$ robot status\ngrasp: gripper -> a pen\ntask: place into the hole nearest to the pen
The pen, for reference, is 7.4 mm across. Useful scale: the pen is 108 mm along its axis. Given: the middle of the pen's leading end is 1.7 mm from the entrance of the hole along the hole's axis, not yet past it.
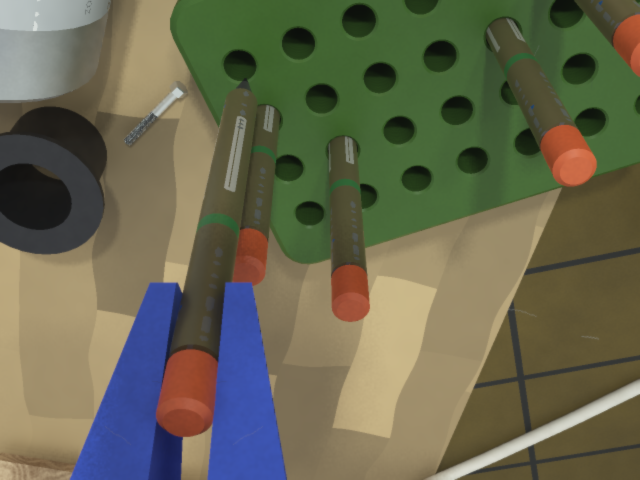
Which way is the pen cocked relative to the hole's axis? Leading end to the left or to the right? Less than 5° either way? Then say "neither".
neither
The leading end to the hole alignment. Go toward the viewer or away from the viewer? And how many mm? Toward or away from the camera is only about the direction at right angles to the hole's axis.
Toward, 2.1 mm
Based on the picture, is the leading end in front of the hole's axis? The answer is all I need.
No
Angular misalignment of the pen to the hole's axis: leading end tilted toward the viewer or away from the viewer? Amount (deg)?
0°
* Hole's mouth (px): (239, 66)
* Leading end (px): (245, 79)
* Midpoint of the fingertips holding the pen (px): (206, 294)
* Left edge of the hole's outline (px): (223, 63)
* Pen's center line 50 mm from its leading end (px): (226, 187)
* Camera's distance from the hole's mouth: 19.3 cm
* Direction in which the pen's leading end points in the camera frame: [0.00, -0.58, 0.81]
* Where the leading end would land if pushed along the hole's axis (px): (246, 76)
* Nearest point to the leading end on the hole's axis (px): (239, 69)
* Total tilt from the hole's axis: 0°
